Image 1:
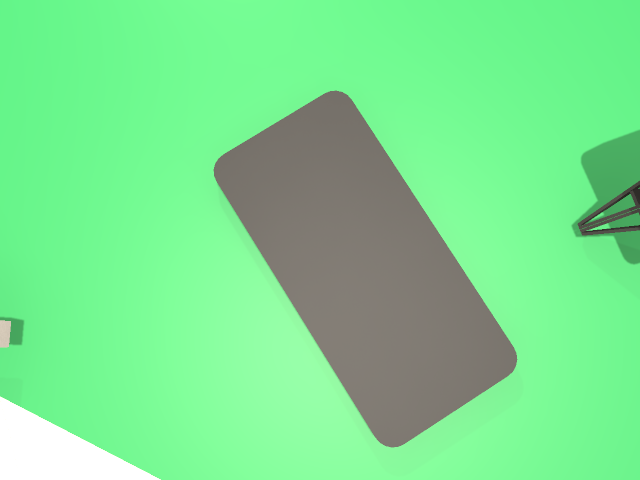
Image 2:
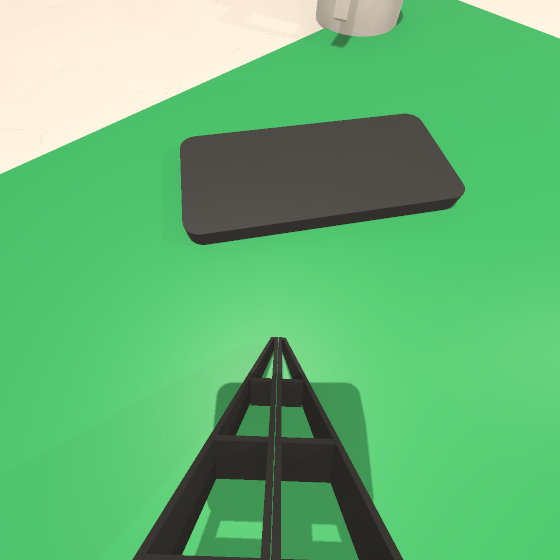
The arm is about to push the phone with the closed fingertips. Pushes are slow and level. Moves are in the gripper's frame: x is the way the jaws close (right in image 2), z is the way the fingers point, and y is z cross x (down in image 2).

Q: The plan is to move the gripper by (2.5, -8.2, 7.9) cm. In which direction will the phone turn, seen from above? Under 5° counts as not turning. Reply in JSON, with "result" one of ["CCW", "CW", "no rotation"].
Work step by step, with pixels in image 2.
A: The push goes from (278, 343) to (322, 165).
In image 2, it goes mostly up.
The center of mass is at (316, 171).
The push's line passes through the center of mass.
Pushing up, through the center of mass, slides it with almost no turn.
Answer: {"result": "no rotation"}

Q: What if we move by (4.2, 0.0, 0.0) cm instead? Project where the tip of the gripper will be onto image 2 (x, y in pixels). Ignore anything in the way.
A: (372, 347)
